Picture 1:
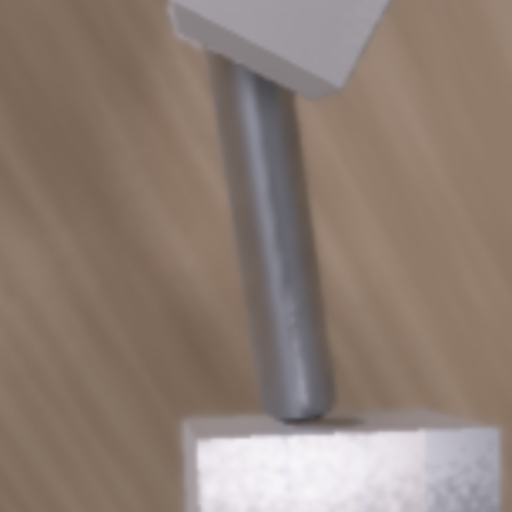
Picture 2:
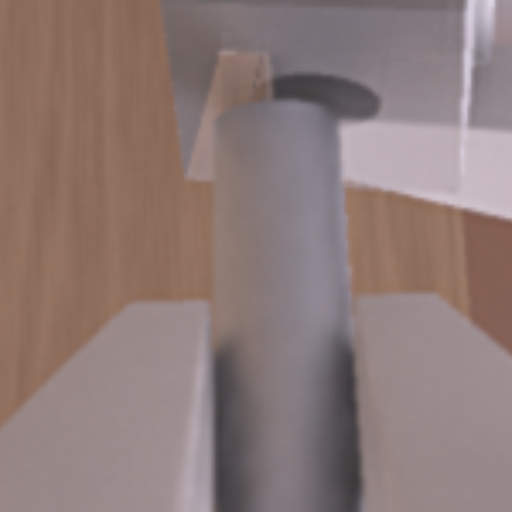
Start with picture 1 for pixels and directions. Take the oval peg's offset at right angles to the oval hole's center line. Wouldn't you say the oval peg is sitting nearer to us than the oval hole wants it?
No

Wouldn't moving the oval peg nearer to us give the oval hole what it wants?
Yes

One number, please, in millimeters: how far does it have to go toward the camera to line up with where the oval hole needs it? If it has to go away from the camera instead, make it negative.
+2.7 mm

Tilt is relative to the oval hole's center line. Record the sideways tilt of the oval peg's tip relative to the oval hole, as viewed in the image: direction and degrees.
Right, 6°

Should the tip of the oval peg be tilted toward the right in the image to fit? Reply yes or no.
no

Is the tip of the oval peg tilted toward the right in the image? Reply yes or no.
yes

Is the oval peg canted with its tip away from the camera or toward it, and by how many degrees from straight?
Tip away from the camera, 10°

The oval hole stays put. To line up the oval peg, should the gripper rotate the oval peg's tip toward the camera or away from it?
Rotate the tip 10° toward the camera.

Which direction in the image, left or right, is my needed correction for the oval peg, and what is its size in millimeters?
Right, 1.5 mm
